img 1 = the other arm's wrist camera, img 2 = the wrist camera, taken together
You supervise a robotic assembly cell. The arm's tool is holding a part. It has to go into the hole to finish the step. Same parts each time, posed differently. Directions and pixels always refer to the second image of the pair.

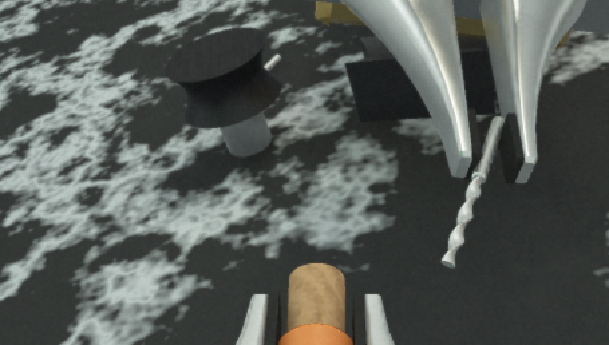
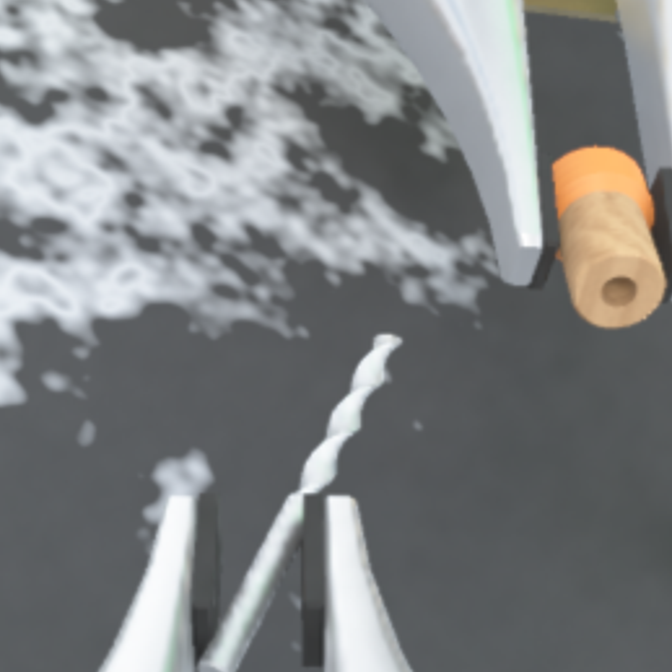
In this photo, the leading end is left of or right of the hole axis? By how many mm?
27.0 mm left
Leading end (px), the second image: (388, 340)
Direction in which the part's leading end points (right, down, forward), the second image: [0.35, -0.64, 0.68]
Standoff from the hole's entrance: 7.8 mm

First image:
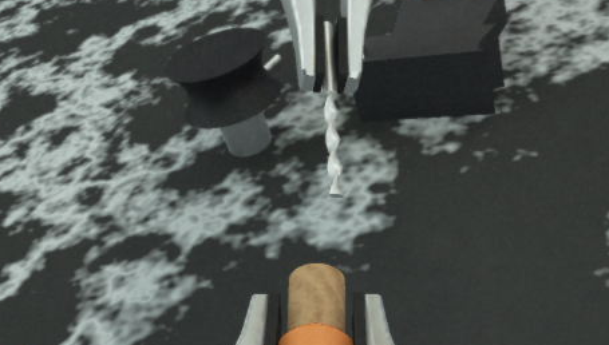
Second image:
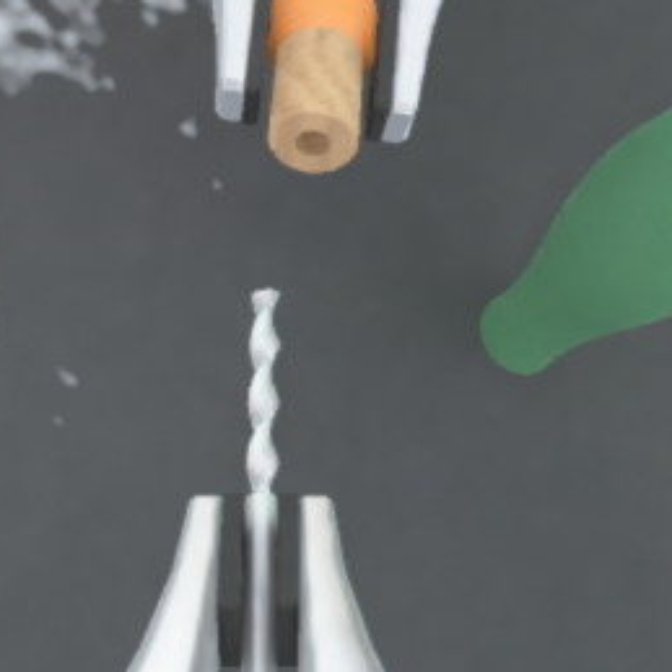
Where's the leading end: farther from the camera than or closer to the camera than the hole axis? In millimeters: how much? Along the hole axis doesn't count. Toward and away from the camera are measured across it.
0.4 mm farther
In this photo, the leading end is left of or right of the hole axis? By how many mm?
4.0 mm left
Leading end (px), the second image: (265, 294)
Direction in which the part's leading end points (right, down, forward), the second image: [0.01, -0.79, 0.61]
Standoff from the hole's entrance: 23.4 mm
